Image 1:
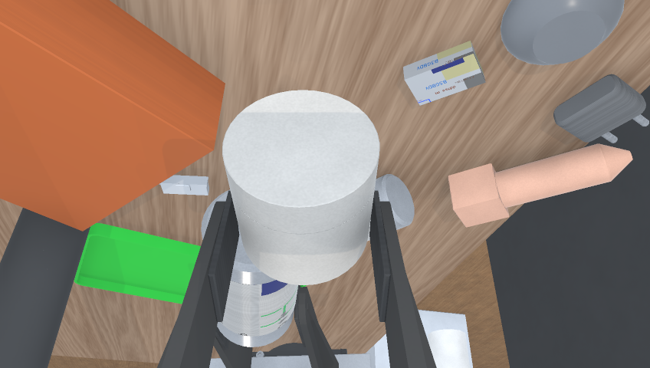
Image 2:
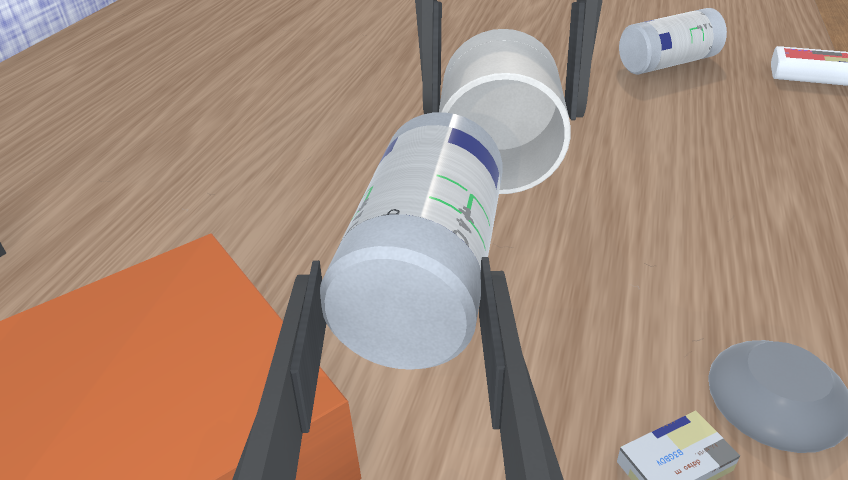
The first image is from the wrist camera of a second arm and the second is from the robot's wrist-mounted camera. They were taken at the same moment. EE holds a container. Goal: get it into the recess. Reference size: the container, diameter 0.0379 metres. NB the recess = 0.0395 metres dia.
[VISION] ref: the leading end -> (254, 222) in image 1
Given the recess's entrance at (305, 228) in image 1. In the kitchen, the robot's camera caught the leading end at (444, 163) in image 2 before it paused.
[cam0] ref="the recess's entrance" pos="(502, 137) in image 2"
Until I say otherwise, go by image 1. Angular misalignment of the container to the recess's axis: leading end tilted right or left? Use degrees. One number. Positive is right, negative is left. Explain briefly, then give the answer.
Leading end at (254, 222)
50 mm back along its center line: (254, 285)
If it were straight, that would be at (266, 285)
The difference has a component of 11.7 px left
At about 2.3 px/mm, that's 11.7 / 2.3 = 5.1 mm
Its rear end leans asin(5.1 / 50) = 6° that way, so its leading end points right
Answer: 6
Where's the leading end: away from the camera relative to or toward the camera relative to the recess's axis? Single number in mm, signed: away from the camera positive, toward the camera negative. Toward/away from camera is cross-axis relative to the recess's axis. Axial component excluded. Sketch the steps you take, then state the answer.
Image 1: leading end at (254, 222), recess at (305, 228)
Image 2: leading end at (444, 163), recess at (502, 137)
Let g be the gap along the axis, d the offset away from image 1's camera, and s the offset to the right in image 1
s ≈ -17.3 mm
In image 1 it looks -2.8 mm out along the axis: 0.54 g - 0.84 d - 0.08 s = -2.8
In image 2 it looks 7.3 mm out along the axis: 0.45 g + 0.87 d + 0.21 s = 7.3
Solving: g = 6.5 mm, d = 9.2 mm
Answer: 9.2
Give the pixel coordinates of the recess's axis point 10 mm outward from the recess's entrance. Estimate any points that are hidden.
(305, 243)
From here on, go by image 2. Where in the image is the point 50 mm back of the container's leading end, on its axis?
(415, 254)
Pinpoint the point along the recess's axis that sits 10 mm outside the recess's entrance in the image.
(503, 152)
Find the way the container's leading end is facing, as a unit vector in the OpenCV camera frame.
[0.19, -0.56, 0.80]
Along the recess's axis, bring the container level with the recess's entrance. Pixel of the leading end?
(445, 154)
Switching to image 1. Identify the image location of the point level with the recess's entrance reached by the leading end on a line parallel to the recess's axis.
(252, 212)
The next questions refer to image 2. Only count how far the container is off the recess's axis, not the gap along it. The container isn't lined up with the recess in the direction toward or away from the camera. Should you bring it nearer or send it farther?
Nearer
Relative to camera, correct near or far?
Near
